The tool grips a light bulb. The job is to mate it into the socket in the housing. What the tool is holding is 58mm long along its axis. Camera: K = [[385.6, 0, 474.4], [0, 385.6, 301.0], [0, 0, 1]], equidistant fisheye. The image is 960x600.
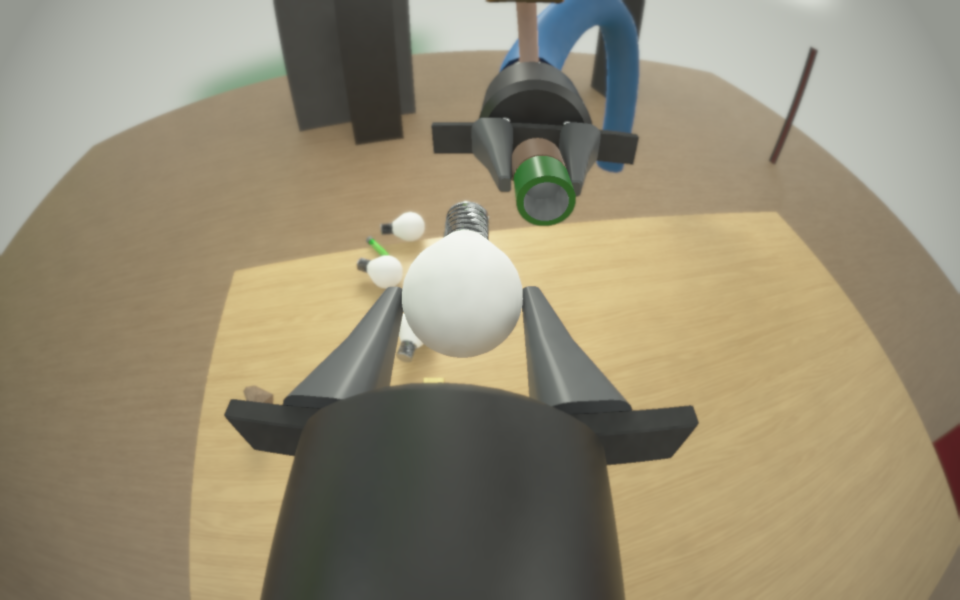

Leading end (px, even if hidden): [467, 217]
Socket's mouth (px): [546, 202]
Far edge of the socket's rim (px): [546, 220]
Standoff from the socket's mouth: 8 mm
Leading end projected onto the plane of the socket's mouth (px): [468, 206]

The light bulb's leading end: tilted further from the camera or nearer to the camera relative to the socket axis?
Nearer

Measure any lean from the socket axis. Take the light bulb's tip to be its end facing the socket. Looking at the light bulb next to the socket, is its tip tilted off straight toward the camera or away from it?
Its tip is tilted off toward the camera.
